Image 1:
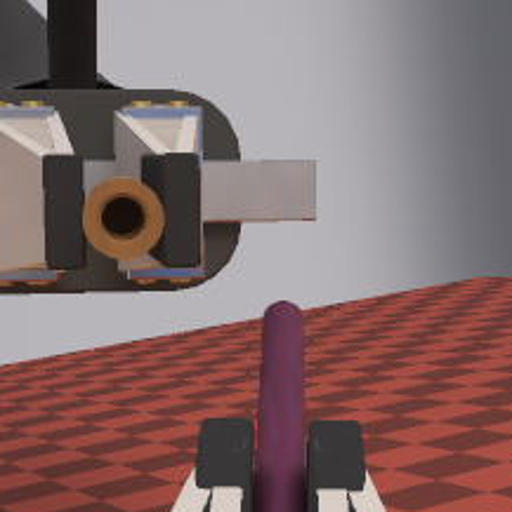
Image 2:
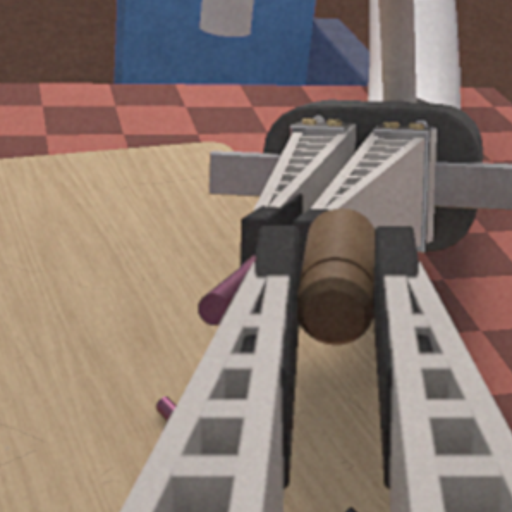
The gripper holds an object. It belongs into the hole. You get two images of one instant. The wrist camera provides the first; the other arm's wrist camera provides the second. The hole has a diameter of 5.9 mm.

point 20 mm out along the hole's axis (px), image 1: (125, 225)
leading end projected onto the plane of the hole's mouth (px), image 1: (282, 318)
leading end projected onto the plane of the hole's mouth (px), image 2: (212, 312)
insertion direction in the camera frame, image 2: [-0.05, 0.38, -0.92]
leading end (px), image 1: (283, 319)
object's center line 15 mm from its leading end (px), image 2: (237, 288)
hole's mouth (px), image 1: (123, 219)

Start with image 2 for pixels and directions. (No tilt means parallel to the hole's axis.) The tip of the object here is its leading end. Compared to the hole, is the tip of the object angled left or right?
Left.

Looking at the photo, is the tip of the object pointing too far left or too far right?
It's pointing too far left.
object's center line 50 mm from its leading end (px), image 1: (279, 492)
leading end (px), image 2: (213, 309)
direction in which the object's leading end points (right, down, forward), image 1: [0.01, -0.40, 0.92]
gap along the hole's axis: 0.9 mm
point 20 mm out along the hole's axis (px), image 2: (347, 189)

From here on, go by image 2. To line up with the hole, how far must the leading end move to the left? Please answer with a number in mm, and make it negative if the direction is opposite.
-18.1

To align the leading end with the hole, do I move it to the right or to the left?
right

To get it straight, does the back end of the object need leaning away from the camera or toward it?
Toward the camera

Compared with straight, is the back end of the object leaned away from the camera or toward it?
Away from the camera
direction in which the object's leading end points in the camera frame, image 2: [-0.18, 0.12, -0.98]

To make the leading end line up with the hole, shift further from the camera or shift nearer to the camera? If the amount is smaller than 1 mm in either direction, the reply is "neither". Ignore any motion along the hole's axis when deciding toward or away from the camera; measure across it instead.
nearer

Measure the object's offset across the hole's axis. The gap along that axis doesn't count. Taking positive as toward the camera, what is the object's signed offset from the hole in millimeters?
-18.5 mm
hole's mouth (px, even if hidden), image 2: (342, 239)

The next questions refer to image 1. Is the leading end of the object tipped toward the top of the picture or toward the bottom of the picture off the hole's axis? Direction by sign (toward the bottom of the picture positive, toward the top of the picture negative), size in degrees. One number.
-15

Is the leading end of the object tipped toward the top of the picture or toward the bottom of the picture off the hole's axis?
up
